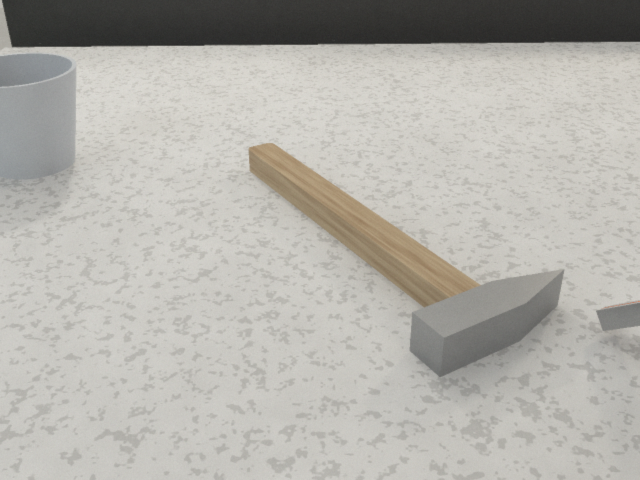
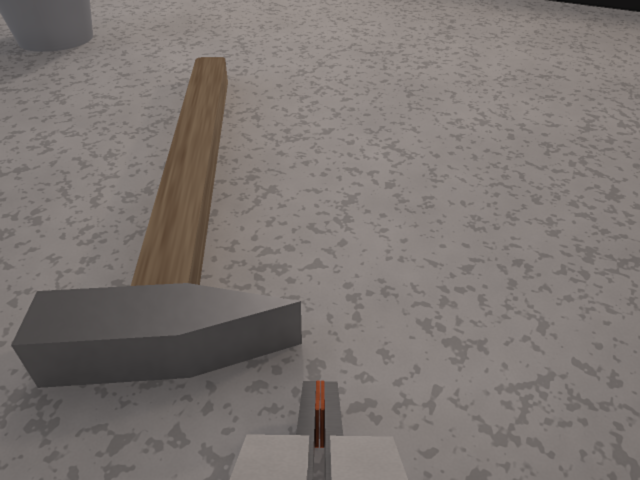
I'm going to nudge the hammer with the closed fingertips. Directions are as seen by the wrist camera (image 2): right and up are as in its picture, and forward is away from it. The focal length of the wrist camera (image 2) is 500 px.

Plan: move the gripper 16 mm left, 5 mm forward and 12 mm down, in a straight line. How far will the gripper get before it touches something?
About 4 mm

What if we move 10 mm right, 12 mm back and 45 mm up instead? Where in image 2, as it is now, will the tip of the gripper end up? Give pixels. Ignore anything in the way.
[352, 262]

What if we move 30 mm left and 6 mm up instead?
[228, 379]
